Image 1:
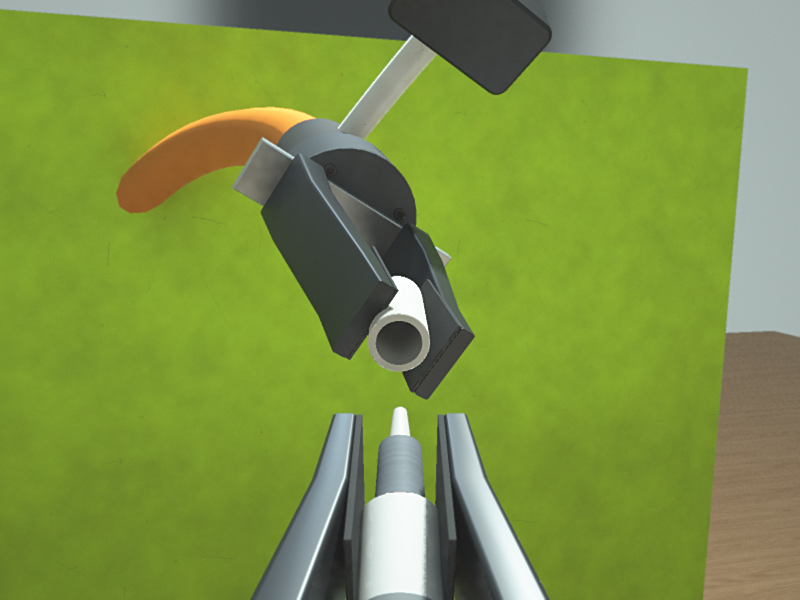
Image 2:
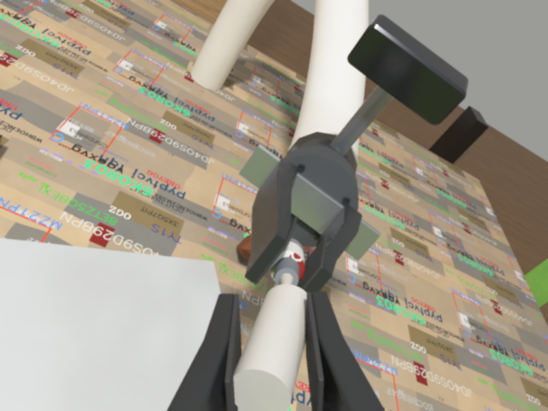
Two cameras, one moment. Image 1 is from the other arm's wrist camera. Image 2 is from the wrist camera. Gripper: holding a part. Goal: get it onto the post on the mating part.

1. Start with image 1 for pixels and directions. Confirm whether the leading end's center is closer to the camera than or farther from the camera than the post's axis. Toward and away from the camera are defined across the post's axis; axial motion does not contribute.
closer
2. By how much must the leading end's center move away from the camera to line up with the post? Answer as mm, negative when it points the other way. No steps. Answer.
1.7
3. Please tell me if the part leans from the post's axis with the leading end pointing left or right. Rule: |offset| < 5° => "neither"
neither
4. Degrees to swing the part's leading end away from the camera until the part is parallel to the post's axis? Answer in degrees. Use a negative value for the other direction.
20
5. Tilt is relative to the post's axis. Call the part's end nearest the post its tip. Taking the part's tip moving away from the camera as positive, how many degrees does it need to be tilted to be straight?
20°
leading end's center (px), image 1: (399, 343)
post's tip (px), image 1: (399, 412)
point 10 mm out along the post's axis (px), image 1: (399, 381)
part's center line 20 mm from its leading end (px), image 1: (397, 319)
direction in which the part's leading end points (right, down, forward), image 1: [0.02, 0.28, -0.96]
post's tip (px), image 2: (286, 288)
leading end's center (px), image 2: (289, 304)
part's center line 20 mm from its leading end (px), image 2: (275, 346)
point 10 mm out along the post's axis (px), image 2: (285, 296)
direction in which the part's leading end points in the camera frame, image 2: [0.22, -0.39, 0.89]
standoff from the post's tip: 22.4 mm
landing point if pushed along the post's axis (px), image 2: (289, 284)
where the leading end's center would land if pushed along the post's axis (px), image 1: (398, 406)
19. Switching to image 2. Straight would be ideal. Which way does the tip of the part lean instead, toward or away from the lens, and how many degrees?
Toward the lens, 17°
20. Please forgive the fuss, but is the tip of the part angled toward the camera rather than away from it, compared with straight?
Yes
